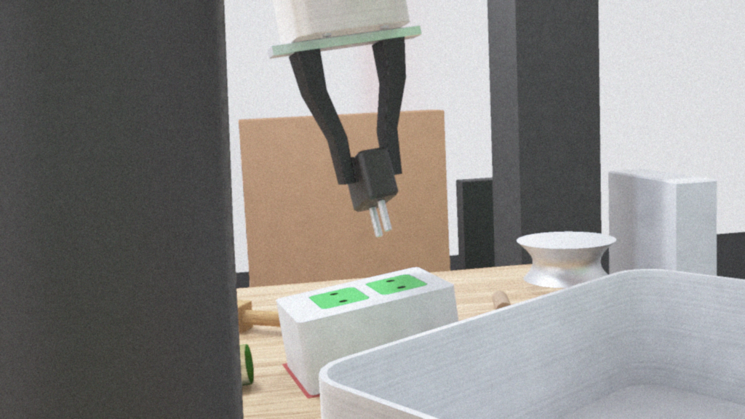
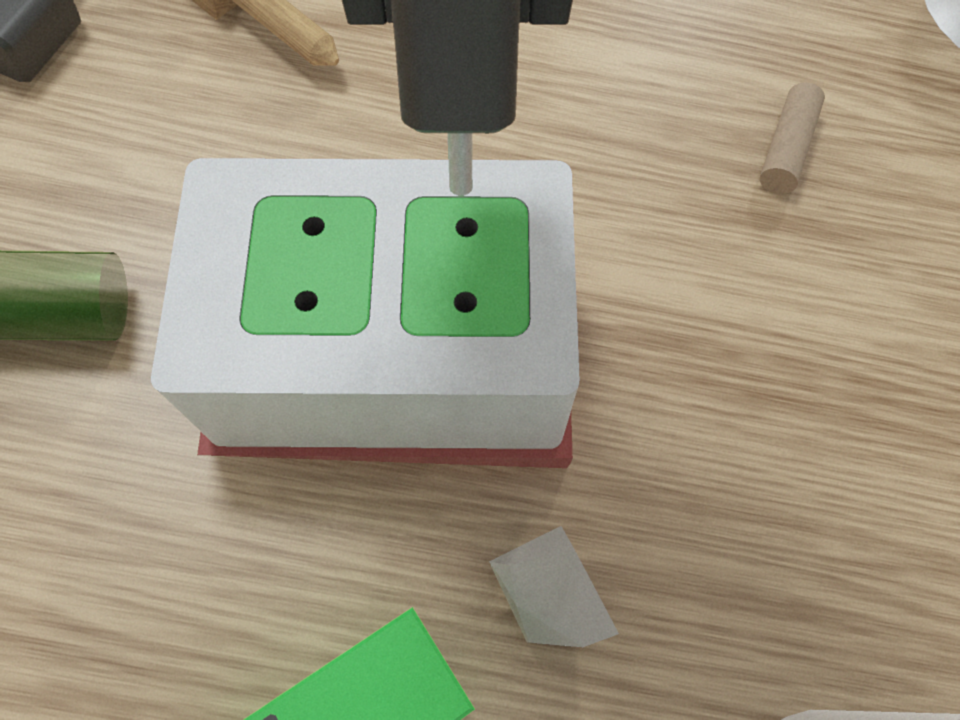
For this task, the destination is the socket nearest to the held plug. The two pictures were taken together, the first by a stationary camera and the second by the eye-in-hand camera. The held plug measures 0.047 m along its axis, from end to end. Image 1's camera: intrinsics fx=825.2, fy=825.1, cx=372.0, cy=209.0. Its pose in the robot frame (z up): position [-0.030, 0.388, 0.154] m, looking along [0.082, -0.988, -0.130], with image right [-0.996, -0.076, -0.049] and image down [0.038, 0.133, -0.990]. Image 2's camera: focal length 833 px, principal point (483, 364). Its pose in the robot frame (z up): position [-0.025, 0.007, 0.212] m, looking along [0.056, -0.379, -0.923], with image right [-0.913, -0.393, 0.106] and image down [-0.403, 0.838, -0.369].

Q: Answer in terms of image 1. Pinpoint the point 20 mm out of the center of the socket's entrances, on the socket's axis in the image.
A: (390, 250)
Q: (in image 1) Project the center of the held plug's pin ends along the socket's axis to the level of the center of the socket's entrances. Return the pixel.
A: (391, 281)
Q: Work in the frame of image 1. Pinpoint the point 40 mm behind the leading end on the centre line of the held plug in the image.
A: (367, 168)
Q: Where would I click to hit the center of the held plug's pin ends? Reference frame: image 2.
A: (461, 159)
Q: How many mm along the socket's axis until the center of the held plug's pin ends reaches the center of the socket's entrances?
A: 29.3 mm
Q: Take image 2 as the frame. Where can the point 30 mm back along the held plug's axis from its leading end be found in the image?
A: (458, 10)
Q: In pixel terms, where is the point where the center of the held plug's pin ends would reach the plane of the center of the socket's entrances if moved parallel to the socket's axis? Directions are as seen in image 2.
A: (465, 237)
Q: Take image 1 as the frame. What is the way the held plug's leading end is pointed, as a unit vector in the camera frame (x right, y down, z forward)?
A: [0.24, 0.96, -0.15]
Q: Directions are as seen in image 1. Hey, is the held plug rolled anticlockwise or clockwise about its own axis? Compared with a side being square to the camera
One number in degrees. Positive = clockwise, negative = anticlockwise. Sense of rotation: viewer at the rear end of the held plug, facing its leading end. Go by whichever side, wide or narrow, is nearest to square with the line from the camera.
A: -18
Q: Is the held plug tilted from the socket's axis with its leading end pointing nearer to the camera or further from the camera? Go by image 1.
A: nearer
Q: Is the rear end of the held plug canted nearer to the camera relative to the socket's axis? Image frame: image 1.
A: no
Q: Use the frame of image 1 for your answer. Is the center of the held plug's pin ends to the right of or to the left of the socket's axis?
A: left
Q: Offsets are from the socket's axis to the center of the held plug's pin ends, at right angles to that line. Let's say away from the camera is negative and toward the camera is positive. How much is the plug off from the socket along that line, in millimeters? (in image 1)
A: -6.5 mm
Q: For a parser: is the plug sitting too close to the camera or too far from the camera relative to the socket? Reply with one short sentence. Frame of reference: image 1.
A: It is too far from the camera.
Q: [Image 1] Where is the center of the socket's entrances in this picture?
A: (395, 284)
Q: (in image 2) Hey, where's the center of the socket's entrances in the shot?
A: (466, 264)
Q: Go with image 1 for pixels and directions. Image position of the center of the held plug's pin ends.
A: (383, 233)
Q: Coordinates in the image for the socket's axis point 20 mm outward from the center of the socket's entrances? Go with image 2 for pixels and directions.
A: (464, 216)
